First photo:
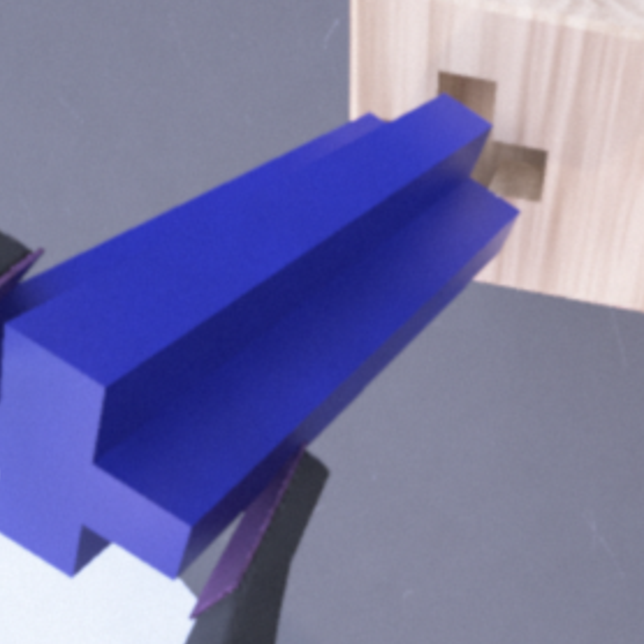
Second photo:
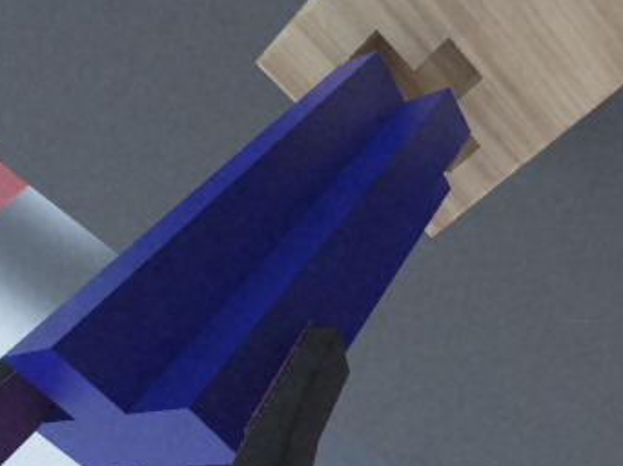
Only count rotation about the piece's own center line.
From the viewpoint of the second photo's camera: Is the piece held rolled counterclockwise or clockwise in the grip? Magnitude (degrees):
21 degrees counterclockwise

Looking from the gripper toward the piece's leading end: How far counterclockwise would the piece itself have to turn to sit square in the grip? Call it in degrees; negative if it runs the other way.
-21

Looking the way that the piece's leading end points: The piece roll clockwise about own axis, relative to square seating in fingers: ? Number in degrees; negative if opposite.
-21
